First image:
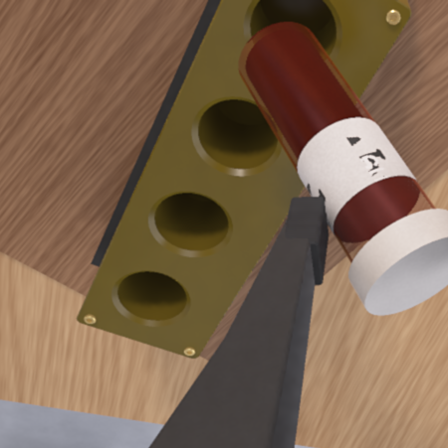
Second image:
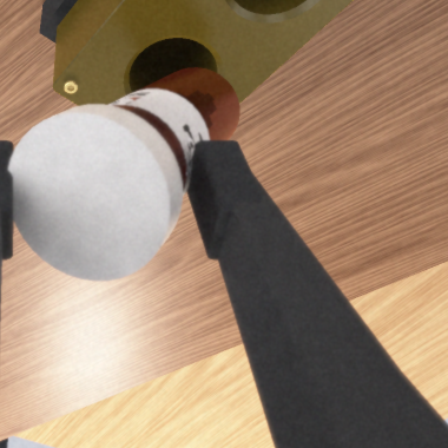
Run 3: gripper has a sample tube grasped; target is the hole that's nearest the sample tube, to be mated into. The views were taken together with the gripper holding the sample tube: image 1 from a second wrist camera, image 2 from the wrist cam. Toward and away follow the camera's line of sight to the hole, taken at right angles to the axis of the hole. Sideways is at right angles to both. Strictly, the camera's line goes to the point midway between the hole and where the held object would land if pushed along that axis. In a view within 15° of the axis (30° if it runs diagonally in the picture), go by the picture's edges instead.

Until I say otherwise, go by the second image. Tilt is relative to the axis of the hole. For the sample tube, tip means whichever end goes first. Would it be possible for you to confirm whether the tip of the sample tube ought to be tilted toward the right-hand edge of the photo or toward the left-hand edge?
It ought to be tilted toward the left-hand edge.
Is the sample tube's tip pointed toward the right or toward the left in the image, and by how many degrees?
Toward the right, 15°
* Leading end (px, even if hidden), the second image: [195, 110]
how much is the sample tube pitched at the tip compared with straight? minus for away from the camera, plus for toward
-28°
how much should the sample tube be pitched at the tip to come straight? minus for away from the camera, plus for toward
+28°
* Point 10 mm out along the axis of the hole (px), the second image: [177, 95]
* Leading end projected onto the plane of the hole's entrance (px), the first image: [281, 36]
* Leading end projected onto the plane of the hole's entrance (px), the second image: [186, 77]
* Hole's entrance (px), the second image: [173, 79]
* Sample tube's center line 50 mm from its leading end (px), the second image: [149, 146]
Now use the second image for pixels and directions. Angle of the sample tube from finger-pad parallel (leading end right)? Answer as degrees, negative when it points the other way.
28
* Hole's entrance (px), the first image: [293, 33]
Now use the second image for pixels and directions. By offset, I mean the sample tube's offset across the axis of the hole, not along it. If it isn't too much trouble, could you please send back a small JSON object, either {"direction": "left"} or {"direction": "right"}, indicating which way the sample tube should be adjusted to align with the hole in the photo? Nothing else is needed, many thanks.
{"direction": "left"}
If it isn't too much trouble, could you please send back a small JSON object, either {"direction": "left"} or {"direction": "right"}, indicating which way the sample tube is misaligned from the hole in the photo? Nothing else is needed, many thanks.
{"direction": "right"}
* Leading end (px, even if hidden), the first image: [277, 56]
